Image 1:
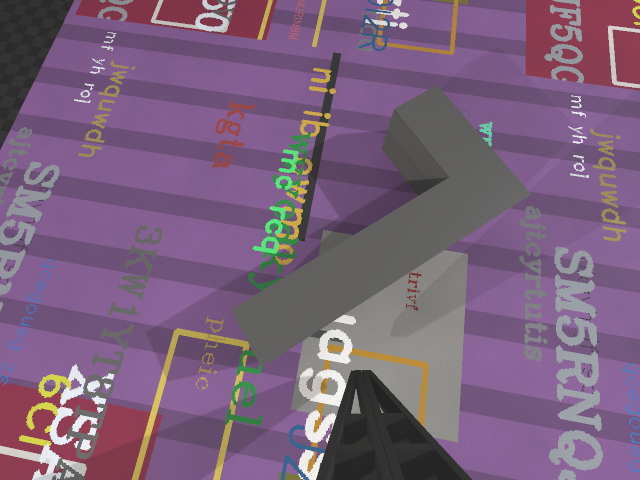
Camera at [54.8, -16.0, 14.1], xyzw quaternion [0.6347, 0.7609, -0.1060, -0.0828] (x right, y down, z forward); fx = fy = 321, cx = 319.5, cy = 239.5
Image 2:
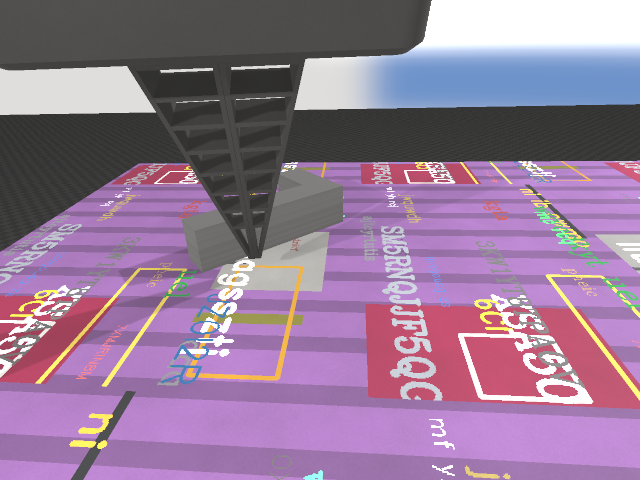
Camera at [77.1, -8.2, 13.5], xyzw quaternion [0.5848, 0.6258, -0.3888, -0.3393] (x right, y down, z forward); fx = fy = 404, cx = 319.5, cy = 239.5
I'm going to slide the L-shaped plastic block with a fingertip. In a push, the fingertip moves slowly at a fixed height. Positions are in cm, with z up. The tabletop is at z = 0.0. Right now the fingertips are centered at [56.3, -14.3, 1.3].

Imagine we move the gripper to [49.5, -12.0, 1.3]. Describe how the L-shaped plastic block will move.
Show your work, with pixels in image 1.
The push goes from [361, 376] to [440, 216].
In image 1, it goes mostly up.
The center of mass is at [393, 230].
The push's line passes right of the center of mass.
Pushing up, right of the center of mass, turns it counterclockwise.
Answer: It slides, and turns counterclockwise by about 10° (seen from above).
